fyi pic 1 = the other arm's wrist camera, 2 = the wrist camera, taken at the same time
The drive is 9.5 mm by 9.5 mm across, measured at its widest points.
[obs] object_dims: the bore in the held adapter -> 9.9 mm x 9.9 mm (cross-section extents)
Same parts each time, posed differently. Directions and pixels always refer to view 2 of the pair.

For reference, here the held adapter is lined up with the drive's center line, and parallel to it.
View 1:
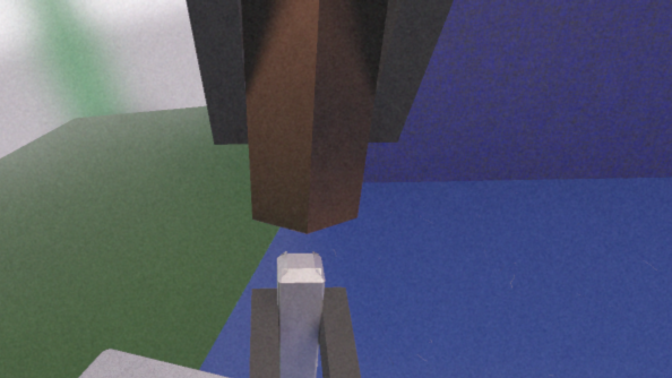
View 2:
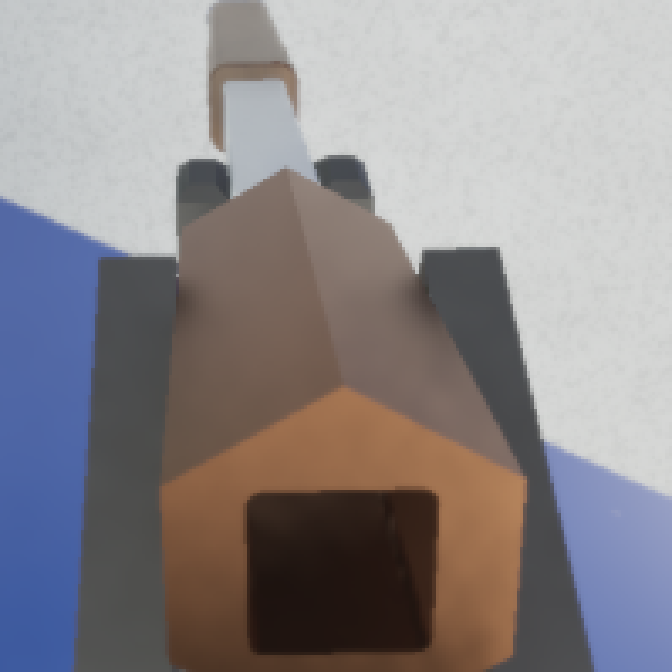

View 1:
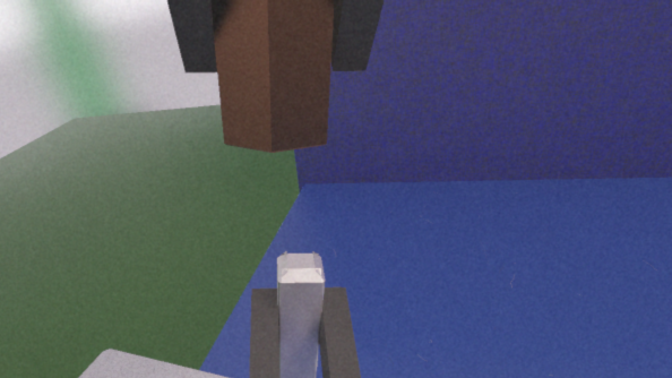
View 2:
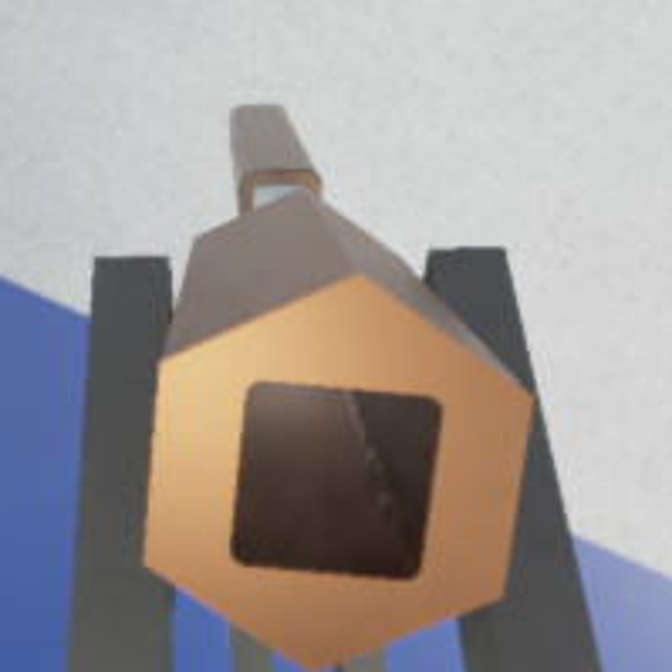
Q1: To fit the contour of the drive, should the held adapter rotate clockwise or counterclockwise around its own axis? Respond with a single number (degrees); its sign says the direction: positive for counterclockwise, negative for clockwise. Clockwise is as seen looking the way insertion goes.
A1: 7
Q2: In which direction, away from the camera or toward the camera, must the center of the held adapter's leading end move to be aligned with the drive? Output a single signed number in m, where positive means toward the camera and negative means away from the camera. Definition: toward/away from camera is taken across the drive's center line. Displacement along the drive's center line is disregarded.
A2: -0.0111
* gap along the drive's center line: 0.0208 m
